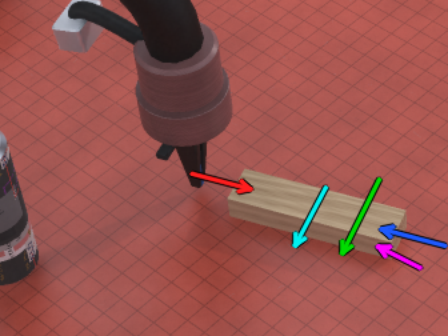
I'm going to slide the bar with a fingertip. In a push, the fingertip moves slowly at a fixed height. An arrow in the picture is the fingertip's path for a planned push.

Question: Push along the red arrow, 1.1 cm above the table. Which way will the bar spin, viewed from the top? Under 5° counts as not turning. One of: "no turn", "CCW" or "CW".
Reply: no turn
